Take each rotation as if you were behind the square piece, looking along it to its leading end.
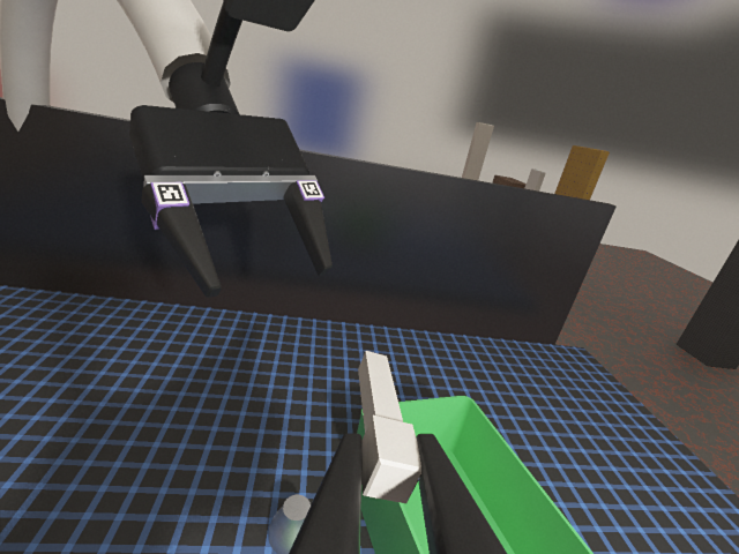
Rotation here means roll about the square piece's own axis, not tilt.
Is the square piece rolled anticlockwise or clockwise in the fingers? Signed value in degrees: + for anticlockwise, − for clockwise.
-20
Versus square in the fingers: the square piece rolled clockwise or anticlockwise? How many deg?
20 deg clockwise
